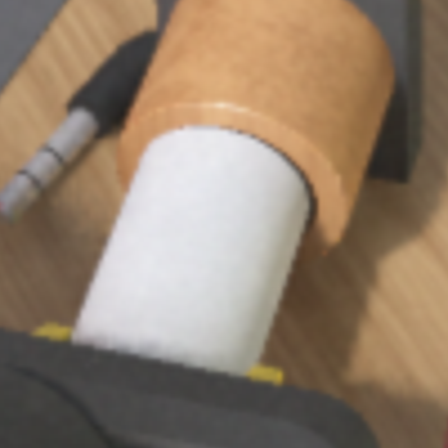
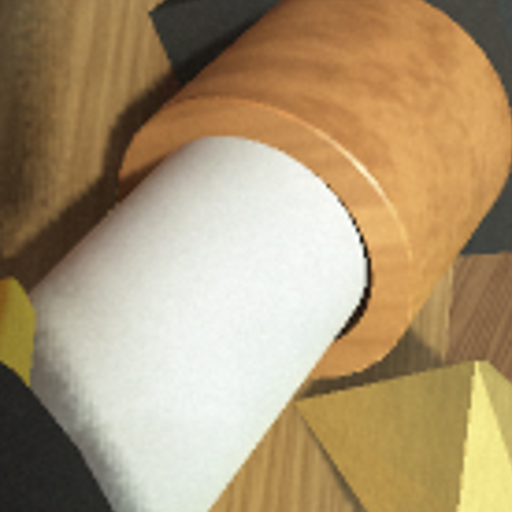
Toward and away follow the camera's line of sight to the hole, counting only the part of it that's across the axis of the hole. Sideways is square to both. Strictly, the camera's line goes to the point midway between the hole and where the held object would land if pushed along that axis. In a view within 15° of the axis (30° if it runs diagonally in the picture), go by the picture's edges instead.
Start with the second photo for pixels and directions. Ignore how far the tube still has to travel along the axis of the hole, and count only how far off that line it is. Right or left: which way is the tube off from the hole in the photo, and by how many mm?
Left, 1 mm
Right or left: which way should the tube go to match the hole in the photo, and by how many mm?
Right, 1 mm
